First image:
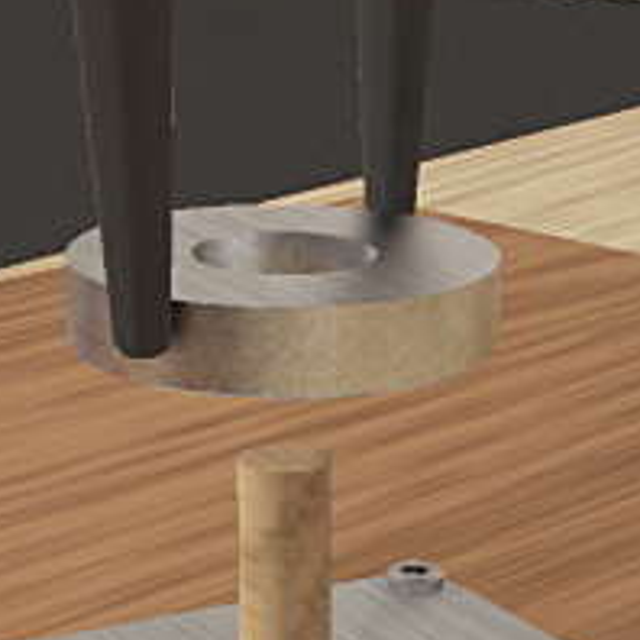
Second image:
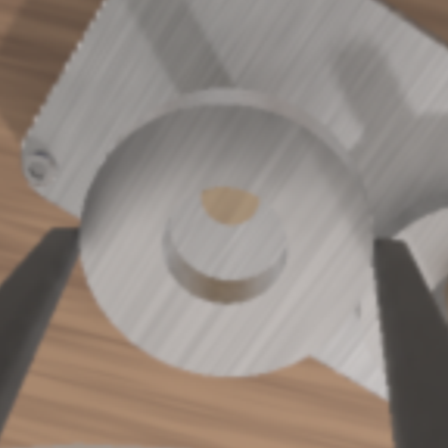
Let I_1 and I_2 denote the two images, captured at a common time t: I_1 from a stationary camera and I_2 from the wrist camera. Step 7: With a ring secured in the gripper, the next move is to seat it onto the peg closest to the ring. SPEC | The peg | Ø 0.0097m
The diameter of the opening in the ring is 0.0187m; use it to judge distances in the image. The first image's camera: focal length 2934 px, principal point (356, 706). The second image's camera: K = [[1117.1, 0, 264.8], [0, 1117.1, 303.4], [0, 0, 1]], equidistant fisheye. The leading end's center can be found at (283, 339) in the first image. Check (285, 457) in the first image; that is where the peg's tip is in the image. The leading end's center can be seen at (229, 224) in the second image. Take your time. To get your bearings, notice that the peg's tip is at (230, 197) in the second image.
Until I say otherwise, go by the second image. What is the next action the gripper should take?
It's lined up and straight, so slide it straight on.
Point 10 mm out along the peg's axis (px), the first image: (285, 364)
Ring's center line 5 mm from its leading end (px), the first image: (283, 291)
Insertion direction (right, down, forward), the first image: [-0.01, 0.92, 0.38]
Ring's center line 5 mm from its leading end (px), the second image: (226, 236)
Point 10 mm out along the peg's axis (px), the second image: (225, 219)
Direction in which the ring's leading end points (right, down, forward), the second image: [0.05, -0.43, 0.90]
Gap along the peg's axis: 12.8 mm
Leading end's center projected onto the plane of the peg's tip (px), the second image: (235, 197)
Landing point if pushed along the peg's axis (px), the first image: (282, 460)
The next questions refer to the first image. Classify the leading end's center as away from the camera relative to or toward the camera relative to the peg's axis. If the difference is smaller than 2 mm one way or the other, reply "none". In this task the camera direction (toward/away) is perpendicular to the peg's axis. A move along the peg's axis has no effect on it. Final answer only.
none
